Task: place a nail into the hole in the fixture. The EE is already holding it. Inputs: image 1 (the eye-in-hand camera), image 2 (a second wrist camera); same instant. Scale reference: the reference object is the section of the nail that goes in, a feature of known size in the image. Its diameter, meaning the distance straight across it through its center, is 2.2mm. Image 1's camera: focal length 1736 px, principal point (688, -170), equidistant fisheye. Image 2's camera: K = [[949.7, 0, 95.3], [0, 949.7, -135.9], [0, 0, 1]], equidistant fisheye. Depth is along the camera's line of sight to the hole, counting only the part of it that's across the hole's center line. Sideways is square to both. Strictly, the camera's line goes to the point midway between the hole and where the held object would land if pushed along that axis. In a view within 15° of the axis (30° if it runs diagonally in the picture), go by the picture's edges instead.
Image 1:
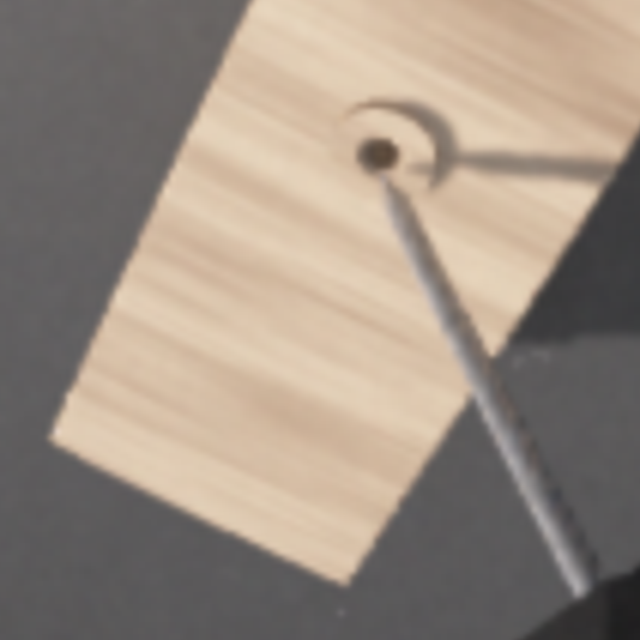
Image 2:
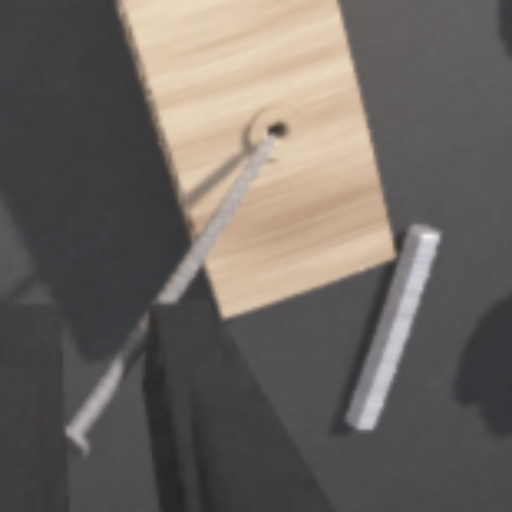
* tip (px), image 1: (383, 176)
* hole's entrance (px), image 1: (381, 157)
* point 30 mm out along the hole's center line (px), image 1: (284, 405)
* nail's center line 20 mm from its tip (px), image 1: (480, 372)
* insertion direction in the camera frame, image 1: [0.05, -0.34, 0.94]
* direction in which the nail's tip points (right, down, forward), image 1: [-0.44, -0.53, 0.72]
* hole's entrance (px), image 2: (277, 133)
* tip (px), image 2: (273, 134)
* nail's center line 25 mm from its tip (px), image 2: (210, 233)
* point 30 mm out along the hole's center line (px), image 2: (336, 226)
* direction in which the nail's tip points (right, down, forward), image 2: [0.46, -0.27, 0.84]
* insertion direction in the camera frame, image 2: [-0.06, -0.11, 0.99]
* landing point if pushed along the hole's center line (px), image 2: (271, 131)
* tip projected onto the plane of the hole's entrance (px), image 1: (386, 168)

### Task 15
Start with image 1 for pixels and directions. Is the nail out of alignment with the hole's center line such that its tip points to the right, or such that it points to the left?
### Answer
left

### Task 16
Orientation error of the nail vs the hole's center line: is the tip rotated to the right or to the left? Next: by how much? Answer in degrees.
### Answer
33 degrees left

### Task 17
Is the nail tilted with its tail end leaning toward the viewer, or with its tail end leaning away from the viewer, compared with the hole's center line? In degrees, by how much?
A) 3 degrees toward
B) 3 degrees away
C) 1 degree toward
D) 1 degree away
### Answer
B

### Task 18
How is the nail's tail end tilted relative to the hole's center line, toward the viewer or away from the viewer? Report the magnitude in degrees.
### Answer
3 degrees away

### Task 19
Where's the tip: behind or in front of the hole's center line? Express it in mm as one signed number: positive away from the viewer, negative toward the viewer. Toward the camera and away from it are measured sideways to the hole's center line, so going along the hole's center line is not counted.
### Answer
+0.7

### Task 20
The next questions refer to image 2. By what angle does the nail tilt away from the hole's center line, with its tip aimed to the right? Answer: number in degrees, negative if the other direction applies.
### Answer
+31

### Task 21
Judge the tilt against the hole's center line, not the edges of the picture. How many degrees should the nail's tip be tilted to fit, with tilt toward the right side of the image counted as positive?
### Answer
-31°
